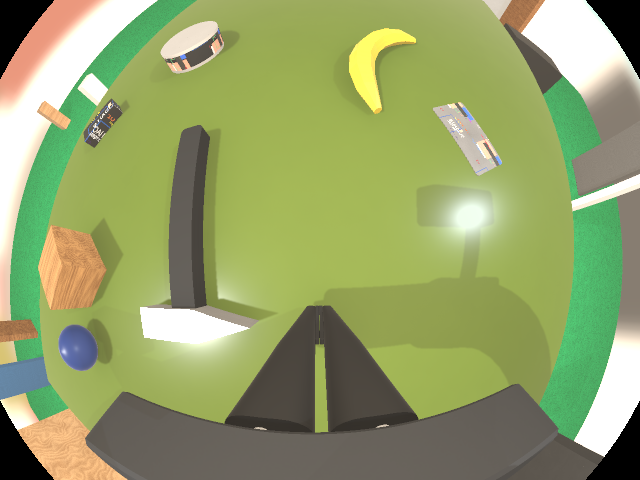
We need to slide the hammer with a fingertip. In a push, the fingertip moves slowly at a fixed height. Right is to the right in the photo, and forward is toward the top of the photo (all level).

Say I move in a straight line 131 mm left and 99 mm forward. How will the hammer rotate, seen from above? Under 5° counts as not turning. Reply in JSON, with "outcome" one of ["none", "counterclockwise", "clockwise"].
{"outcome": "counterclockwise"}

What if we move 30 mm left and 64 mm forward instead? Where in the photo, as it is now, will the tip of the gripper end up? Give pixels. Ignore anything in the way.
[277, 219]
